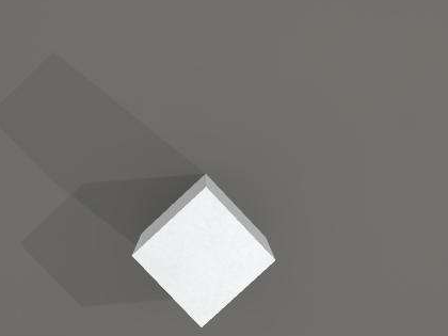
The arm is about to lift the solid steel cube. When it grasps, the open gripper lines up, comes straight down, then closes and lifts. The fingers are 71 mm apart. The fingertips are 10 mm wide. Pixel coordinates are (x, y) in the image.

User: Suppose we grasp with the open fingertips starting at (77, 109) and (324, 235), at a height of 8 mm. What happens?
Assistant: It slips out as the fingers close.
